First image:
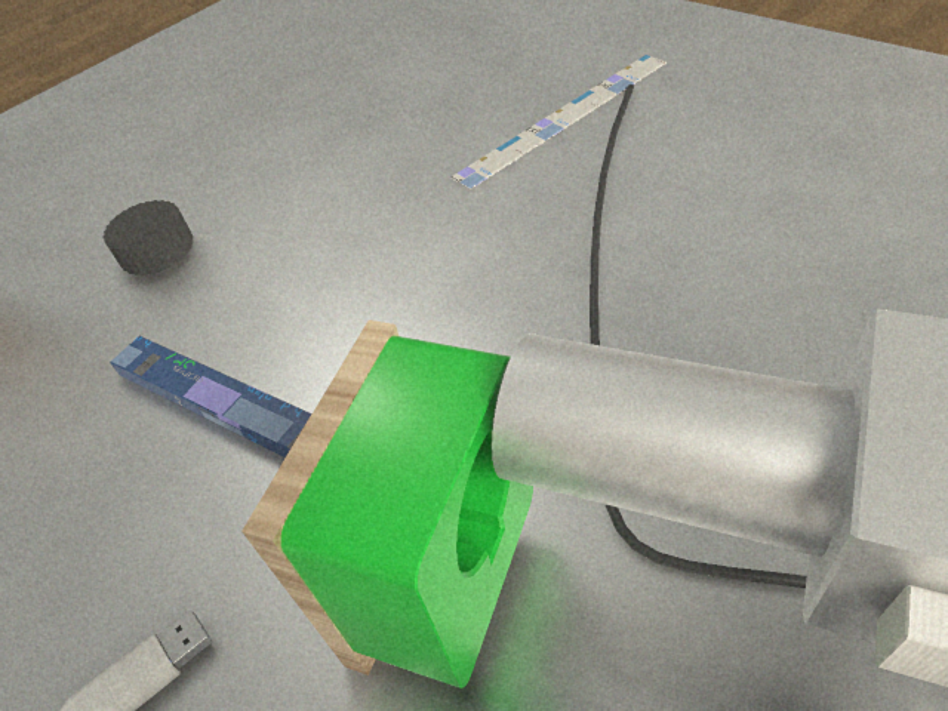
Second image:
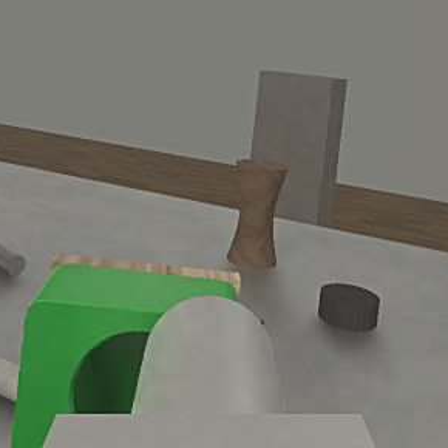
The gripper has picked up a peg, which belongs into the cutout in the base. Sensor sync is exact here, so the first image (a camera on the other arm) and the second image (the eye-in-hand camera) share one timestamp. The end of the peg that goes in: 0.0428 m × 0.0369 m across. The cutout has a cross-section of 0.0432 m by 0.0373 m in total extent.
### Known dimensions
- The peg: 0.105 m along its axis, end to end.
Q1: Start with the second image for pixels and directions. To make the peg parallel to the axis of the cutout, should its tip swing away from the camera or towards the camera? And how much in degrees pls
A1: 0°
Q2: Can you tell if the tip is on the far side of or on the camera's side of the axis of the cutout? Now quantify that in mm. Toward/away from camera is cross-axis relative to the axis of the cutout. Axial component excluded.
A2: 14.6 mm to the camera's side
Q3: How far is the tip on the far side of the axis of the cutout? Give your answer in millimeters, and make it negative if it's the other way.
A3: -14.6
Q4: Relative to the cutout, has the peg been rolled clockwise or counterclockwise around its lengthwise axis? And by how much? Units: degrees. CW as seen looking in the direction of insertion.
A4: 6° counterclockwise
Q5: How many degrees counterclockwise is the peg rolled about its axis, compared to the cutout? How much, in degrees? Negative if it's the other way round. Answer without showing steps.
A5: 6
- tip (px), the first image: x=518, y=406
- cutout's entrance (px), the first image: x=486, y=499
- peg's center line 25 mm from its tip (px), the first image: x=617, y=426
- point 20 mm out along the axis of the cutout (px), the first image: x=563, y=518
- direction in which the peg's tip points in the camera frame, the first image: [-0.93, -0.18, 0.33]
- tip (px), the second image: x=208, y=360
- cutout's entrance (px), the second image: x=136, y=398
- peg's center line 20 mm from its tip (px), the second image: x=208, y=397
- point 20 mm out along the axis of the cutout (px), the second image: x=128, y=439
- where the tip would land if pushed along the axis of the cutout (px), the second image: x=208, y=354
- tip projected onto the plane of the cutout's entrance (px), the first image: x=504, y=403
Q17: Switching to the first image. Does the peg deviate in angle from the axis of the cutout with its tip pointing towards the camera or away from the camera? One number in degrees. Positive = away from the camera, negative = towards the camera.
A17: 0
